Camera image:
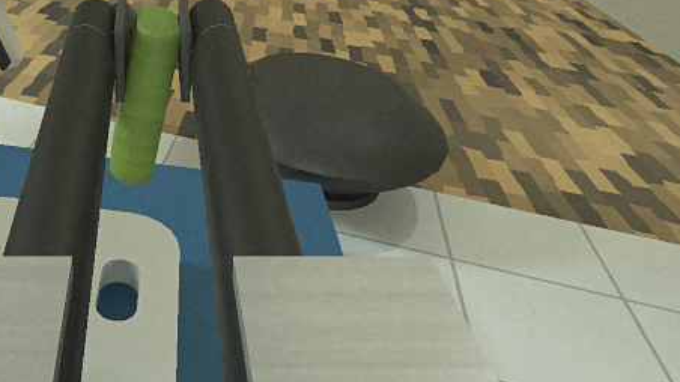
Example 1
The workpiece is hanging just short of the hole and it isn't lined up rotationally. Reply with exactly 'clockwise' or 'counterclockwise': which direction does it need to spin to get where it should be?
clockwise
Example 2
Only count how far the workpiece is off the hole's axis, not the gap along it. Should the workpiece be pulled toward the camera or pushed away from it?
pushed
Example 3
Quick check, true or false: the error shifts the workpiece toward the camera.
True
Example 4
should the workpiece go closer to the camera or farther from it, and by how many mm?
farther from the camera, 4 mm
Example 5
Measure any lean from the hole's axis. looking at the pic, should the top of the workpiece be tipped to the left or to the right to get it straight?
left
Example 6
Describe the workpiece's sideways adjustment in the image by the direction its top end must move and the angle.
Left, 5°
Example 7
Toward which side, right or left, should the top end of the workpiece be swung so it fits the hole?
left
